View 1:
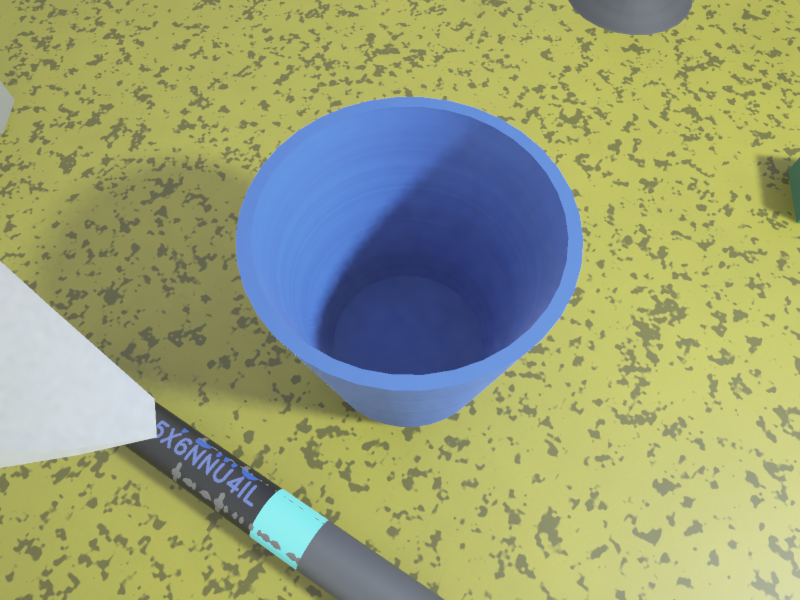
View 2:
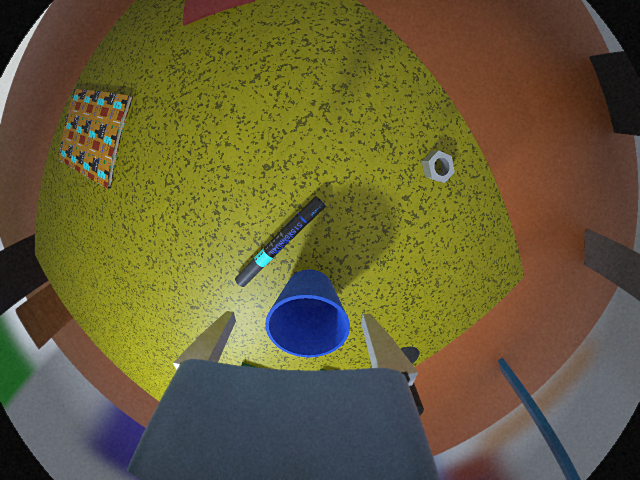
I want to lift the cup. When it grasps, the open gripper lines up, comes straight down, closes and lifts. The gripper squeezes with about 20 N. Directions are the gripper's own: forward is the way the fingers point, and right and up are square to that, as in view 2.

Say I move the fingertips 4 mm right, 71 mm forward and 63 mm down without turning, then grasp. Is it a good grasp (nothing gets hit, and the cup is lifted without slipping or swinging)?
Yes.

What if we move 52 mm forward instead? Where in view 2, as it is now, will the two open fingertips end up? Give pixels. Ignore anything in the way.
(252, 281) and (352, 282)

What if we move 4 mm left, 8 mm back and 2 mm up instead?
(225, 320) and (357, 324)
